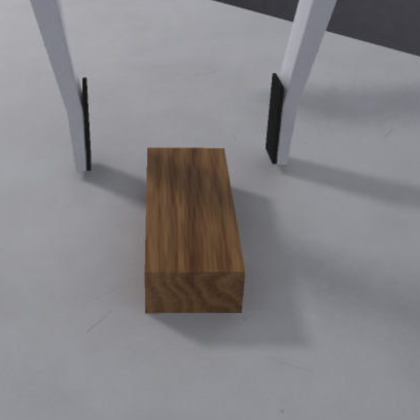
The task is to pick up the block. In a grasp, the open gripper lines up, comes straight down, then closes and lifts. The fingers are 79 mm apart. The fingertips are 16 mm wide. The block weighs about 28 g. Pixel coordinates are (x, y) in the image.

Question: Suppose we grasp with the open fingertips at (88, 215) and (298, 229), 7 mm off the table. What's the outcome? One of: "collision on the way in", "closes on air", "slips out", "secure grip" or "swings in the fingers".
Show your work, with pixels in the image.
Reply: Way in: clear.
The fingers overlap it by 10 mm from their tips.
Width at the pads: 33 mm
Once gripped, the pads press on it about 5° from head-on.
Weight: about 28 g
Center of mass: (189, 221), 1 mm horizontally from the middle of where it's gripped
The pads can hold that.
Answer: secure grip
